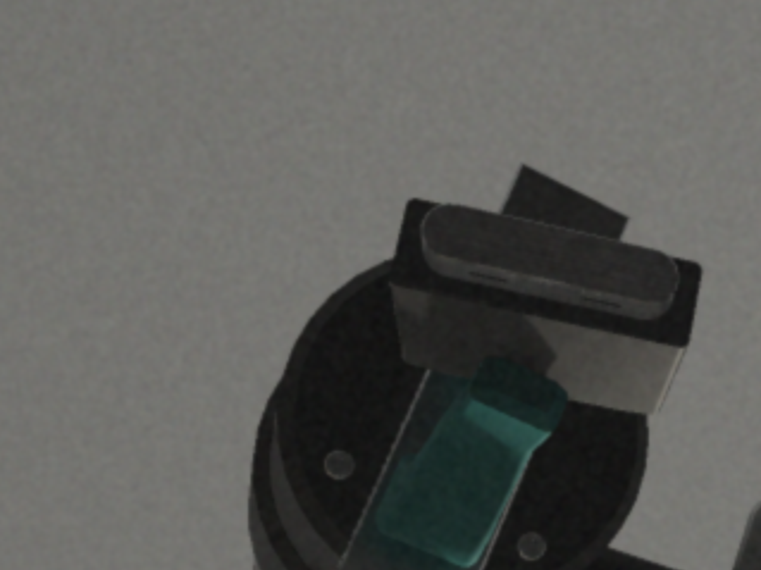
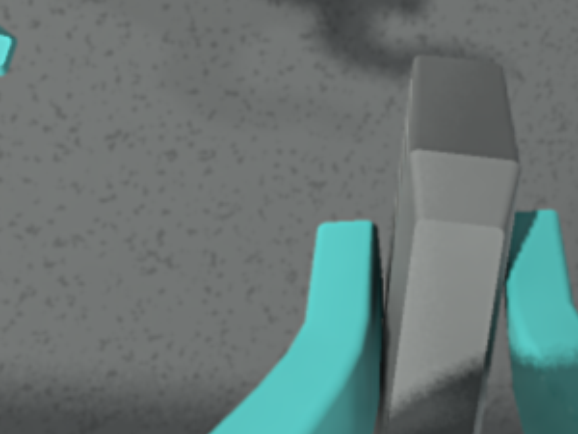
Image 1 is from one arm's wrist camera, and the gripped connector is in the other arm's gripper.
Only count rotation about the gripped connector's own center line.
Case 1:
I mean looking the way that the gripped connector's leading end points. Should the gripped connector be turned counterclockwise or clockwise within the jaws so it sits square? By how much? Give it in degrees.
11° counterclockwise
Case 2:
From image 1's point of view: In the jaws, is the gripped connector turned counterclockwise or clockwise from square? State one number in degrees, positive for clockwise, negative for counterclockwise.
-11
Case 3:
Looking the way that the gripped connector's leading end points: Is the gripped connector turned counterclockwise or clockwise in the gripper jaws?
clockwise
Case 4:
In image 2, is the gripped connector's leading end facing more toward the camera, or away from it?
away
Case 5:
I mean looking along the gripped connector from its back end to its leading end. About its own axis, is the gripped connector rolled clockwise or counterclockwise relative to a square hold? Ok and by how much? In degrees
11° clockwise
